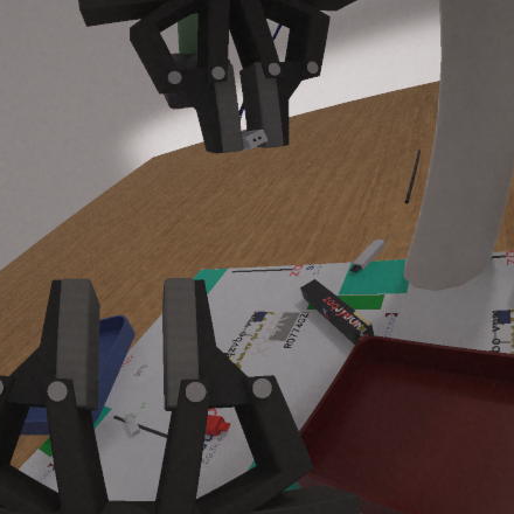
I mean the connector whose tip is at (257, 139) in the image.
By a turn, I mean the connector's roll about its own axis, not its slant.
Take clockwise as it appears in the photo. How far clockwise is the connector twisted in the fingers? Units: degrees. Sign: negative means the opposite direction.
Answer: -18.6

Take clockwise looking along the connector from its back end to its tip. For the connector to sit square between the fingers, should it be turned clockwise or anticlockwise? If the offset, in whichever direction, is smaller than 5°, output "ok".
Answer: Anticlockwise

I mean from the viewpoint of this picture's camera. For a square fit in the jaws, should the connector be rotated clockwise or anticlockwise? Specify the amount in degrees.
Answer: Clockwise, 18.6°

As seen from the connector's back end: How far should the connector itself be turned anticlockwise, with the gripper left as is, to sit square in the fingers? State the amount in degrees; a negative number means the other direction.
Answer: 18.6
